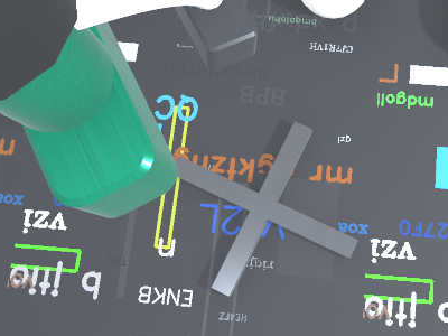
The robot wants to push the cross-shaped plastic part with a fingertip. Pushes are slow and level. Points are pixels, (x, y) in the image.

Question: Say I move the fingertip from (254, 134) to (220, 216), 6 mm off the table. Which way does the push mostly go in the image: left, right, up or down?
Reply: down

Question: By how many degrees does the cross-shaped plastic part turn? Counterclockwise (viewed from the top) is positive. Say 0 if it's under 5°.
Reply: 24
